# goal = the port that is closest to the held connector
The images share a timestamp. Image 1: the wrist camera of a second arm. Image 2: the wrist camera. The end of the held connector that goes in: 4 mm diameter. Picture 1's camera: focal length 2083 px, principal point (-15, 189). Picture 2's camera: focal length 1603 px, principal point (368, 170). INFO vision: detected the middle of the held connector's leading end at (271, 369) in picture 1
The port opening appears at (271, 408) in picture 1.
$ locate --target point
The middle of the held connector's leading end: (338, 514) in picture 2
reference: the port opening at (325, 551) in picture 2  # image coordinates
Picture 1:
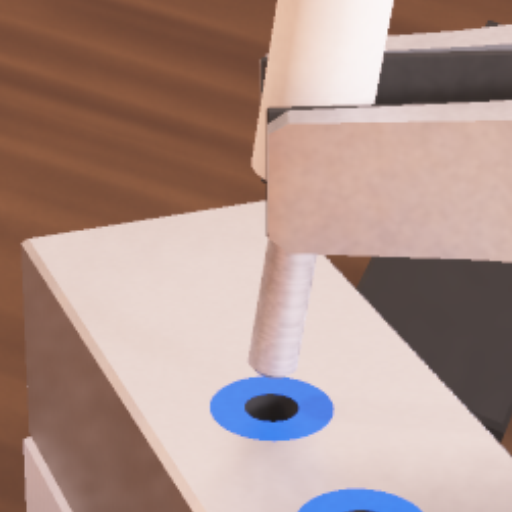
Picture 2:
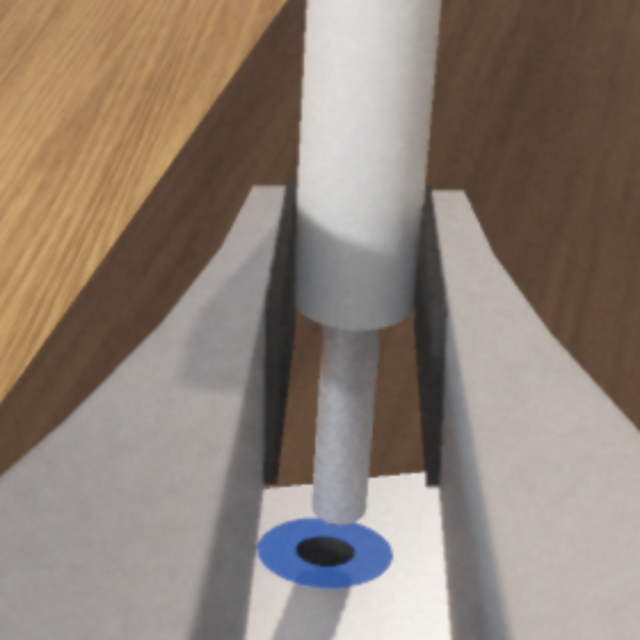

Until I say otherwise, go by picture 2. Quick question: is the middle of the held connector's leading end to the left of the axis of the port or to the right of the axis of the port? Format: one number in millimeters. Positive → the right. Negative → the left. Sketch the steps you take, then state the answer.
Tip at (338, 514), port at (325, 551)
Gap along the axis ≈ 3.1 mm
Pushed straight in, it lands at (336, 552)
Its miss has a component of 10.7 px to the right
Scale that way ≈ 13.56 px/mm
Offset = 10.7 / 13.56 = 0.8 mm
Answer: 0.8

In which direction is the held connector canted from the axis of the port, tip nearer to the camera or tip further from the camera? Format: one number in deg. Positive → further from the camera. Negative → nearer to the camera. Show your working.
Tip at (338, 514)
30 mm back along its center line: (364, 138)
If it were straight, that would be at (365, 118)
The difference has a component of 15.9 px nearer to the camera
At about 3.94 px/mm, that's 15.9 / 3.94 = 4.0 mm
Its tail end leans asin(4.0 / 30) = 8° that way, so its tip points further from the camera
Answer: 8

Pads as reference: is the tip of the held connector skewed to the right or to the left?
Left
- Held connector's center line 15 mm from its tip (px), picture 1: (299, 204)
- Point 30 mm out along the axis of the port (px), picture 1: (276, 65)
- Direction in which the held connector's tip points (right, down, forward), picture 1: [-0.09, 0.90, 0.44]
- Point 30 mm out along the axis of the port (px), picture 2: (351, 162)
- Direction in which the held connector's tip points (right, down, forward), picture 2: [-0.06, 0.91, 0.41]
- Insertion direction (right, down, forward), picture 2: [-0.07, 0.96, 0.29]
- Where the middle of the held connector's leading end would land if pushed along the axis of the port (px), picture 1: (270, 402)
